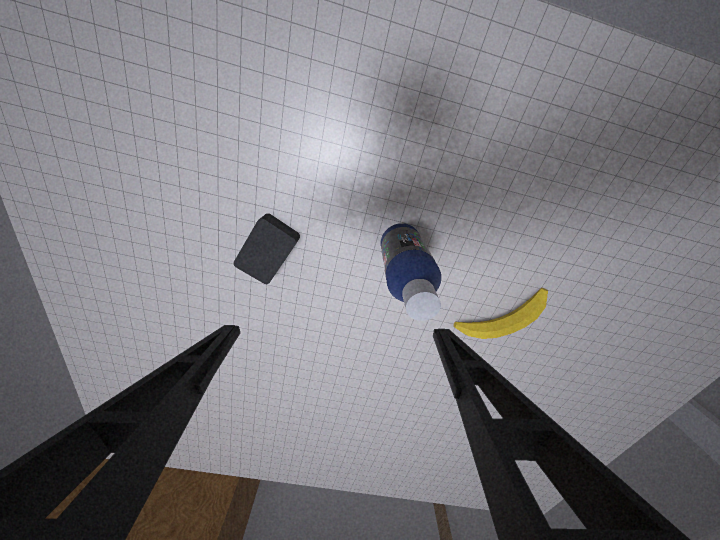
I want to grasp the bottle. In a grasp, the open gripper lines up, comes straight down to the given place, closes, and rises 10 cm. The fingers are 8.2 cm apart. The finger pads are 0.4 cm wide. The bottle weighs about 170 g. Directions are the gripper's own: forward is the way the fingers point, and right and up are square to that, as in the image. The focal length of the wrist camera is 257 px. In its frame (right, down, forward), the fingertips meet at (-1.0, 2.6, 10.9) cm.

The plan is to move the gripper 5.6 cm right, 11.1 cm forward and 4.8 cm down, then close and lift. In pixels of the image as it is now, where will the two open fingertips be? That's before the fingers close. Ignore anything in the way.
(365, 289) and (457, 291)

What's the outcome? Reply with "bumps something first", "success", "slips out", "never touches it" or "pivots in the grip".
success

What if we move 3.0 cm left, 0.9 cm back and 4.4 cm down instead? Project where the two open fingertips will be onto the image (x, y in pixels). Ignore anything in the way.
(187, 414) and (360, 417)

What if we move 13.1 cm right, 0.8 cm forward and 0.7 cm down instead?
(532, 335) and (711, 338)

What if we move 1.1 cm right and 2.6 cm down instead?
(275, 372) and (449, 375)

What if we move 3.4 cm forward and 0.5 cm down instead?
(268, 294) and (416, 297)
